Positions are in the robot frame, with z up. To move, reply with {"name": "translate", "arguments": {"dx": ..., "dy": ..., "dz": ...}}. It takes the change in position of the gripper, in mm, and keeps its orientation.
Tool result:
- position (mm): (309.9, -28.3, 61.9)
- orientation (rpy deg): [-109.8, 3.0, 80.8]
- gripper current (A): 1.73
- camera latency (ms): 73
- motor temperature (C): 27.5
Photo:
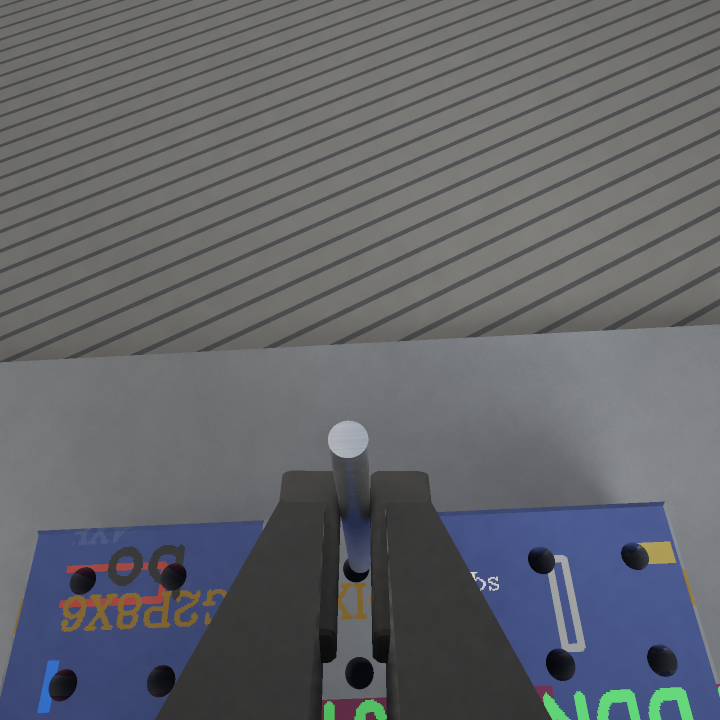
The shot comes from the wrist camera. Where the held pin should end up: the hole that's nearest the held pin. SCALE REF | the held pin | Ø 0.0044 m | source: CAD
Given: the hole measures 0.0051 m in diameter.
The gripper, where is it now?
(309.9, -28.3, 61.9)
